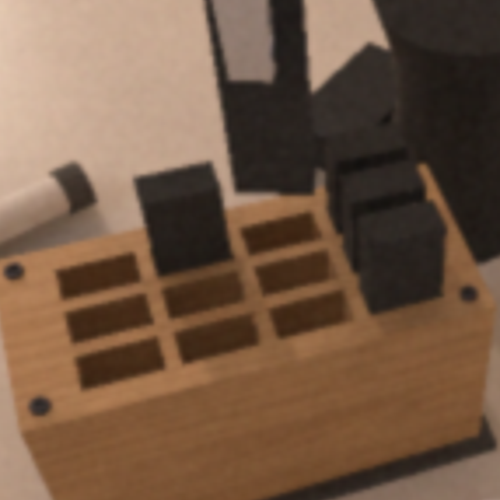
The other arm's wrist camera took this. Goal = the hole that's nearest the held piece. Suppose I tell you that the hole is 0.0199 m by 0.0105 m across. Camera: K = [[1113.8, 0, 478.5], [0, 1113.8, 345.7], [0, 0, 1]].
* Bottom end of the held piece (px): (275, 180)
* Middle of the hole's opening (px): (280, 233)
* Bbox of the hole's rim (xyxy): [238, 210, 323, 256]
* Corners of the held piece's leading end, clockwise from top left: (238, 165), (316, 167), (314, 196), (234, 194)
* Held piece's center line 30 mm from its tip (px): (265, 86)
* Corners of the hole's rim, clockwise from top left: (238, 227), (311, 210), (323, 238), (248, 256)
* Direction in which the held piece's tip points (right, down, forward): [-0.07, 0.58, 0.81]
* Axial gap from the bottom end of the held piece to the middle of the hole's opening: 23.3 mm
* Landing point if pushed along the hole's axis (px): (282, 243)
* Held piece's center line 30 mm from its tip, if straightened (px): (265, 85)
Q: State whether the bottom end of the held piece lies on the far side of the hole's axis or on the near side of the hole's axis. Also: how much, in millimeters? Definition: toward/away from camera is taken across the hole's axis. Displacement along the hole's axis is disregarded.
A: Near side, 3.7 mm
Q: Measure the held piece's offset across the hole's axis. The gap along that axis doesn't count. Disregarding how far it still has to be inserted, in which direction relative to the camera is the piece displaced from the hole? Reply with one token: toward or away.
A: toward
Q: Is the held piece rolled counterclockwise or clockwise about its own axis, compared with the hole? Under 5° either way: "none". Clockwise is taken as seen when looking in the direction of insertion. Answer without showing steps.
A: Clockwise
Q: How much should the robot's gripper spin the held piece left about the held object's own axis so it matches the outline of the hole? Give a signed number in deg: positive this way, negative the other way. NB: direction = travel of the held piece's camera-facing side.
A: -20
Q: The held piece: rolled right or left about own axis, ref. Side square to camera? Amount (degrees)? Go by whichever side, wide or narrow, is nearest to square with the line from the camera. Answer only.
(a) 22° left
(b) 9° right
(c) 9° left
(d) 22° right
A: c
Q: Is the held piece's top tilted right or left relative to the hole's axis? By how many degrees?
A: 0°
